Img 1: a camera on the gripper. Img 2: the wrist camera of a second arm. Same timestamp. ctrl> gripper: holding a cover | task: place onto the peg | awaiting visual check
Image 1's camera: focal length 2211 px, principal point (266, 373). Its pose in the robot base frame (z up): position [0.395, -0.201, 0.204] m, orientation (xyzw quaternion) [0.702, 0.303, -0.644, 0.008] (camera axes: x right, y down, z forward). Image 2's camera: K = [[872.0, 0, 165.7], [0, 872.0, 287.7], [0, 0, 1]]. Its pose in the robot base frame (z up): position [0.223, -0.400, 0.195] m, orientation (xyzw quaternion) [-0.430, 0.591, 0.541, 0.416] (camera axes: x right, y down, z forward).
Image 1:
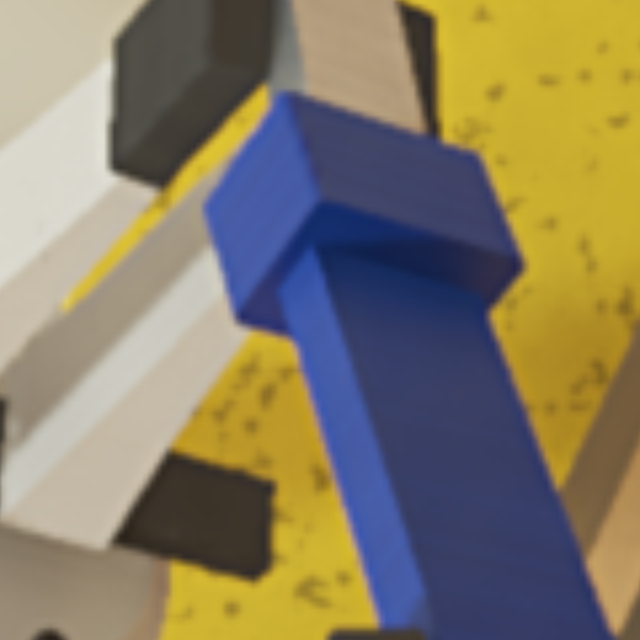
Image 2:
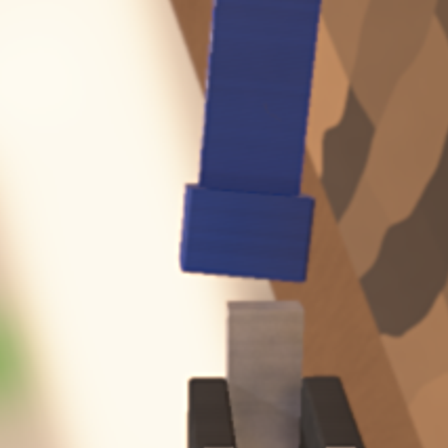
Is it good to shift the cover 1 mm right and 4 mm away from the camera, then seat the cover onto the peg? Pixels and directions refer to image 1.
Not yet. Tilt the cover's rear end 6 deg left, pivoting on its leading end. Then make that move, and push it straight on.
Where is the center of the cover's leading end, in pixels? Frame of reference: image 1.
(342, 181)
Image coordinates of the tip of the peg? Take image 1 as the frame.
(357, 175)
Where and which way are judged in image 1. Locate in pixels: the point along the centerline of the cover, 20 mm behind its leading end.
(402, 354)
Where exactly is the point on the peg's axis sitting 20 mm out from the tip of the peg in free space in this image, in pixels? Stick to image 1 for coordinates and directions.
(390, 345)
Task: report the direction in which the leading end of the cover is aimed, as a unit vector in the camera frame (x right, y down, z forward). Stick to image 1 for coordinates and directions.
[-0.20, -0.71, 0.67]
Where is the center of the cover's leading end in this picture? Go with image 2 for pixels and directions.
(239, 271)
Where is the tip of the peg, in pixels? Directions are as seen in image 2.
(264, 305)
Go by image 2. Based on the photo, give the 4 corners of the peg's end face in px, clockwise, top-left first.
(225, 301), (298, 300), (304, 309), (228, 310)
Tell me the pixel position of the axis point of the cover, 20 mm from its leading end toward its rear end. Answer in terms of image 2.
(251, 148)
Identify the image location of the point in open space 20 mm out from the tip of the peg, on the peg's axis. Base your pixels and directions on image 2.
(267, 182)
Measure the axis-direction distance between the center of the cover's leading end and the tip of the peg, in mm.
5
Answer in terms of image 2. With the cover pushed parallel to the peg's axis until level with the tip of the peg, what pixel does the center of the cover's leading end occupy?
(238, 301)
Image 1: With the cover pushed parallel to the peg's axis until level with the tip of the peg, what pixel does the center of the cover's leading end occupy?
(334, 140)
